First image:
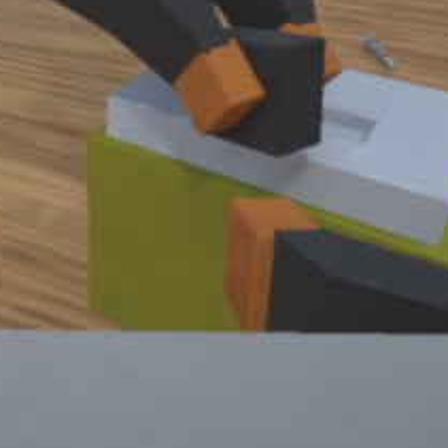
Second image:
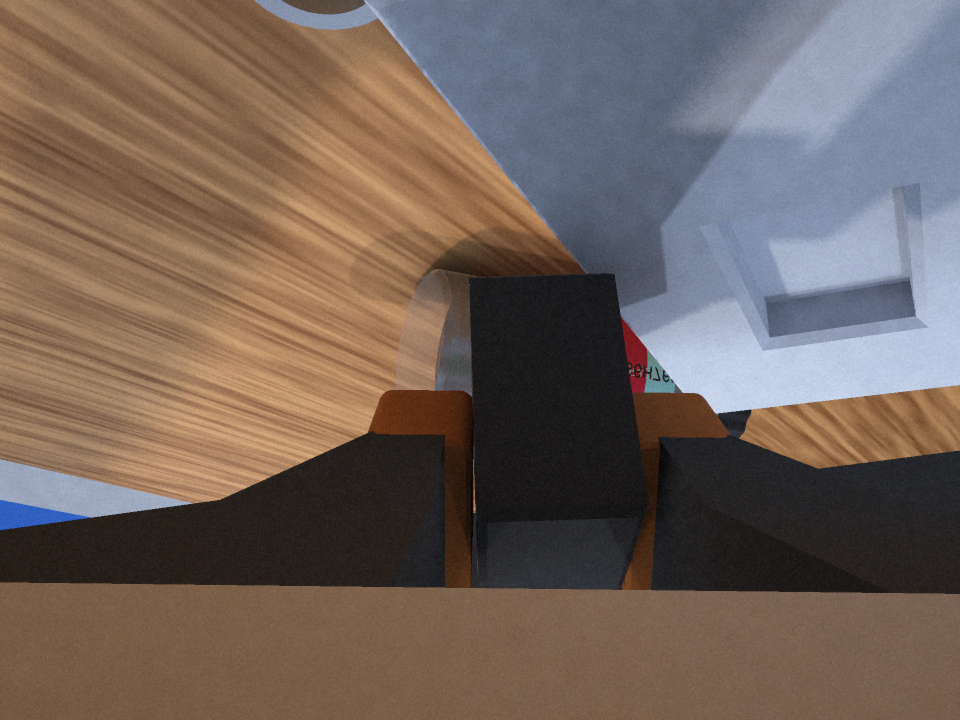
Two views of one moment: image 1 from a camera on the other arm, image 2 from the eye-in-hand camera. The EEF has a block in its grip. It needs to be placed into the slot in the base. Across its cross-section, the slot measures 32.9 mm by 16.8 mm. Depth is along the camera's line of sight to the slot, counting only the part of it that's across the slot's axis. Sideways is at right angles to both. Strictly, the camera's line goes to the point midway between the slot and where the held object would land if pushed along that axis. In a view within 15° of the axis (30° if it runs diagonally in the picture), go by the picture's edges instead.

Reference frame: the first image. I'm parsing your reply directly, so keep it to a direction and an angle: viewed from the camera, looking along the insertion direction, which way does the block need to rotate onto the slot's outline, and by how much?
counterclockwise 25°
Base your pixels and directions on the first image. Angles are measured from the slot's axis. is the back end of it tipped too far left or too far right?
left
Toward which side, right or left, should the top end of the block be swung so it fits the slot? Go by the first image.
right
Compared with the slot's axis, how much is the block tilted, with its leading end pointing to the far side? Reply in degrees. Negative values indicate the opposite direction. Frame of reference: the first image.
-11
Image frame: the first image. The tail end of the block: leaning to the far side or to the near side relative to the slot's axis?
far side
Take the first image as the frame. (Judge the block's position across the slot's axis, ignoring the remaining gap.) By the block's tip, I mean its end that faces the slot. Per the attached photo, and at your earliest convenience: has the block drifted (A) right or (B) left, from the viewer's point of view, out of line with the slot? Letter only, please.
B
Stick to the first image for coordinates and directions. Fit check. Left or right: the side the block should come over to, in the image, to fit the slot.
Right
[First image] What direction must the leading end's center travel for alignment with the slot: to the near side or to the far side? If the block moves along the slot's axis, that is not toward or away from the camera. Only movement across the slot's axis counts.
far side
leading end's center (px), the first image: (254, 138)
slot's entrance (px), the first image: (311, 113)
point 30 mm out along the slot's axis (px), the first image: (332, 15)
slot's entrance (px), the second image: (826, 282)
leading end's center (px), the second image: (534, 357)
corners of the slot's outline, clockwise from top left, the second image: (714, 229), (905, 191), (917, 325), (770, 346)
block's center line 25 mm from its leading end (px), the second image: (551, 566)
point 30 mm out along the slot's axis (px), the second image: (863, 567)
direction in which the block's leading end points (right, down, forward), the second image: [-0.03, -0.82, 0.57]
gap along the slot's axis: 0.006 m
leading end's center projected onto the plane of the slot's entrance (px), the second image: (534, 311)
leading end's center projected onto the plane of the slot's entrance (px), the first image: (251, 156)
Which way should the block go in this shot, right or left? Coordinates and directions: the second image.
It should go right.
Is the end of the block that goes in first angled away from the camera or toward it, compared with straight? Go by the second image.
away
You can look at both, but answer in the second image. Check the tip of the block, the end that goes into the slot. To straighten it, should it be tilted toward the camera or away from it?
Toward the camera
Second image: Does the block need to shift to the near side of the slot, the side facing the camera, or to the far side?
near
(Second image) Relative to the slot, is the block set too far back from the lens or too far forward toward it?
Too far back from the lens, 2 mm.
